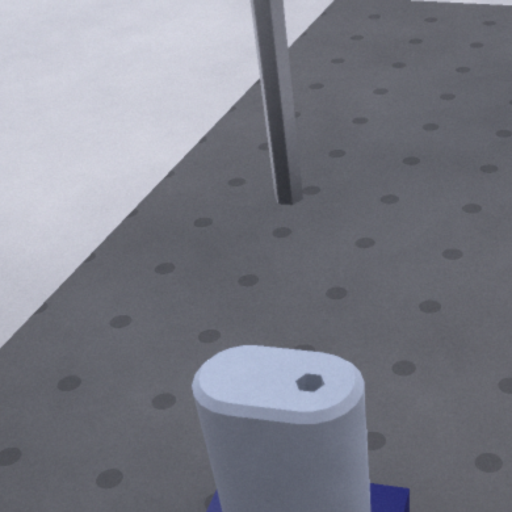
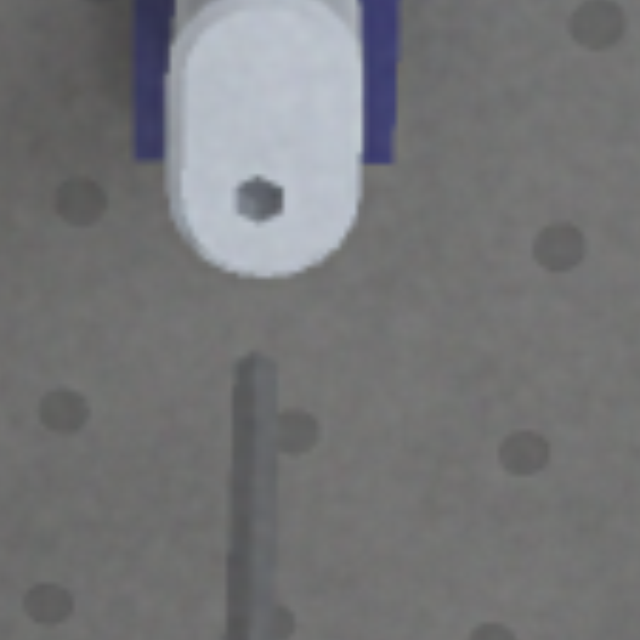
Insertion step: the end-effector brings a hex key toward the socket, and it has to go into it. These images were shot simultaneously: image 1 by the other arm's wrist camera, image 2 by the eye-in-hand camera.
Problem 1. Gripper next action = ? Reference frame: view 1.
It's lined up and straight, so push it straight in.
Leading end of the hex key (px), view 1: (289, 199)
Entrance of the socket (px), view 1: (310, 382)
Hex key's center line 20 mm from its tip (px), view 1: (268, 14)
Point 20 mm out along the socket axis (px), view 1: (296, 259)
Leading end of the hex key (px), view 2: (255, 371)
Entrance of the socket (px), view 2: (258, 200)
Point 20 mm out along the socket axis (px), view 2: (256, 317)
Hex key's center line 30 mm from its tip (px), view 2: (250, 615)
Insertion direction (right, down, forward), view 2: [0.01, -0.45, 0.89]
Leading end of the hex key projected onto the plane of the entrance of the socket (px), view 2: (258, 200)
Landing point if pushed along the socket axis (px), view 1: (310, 382)
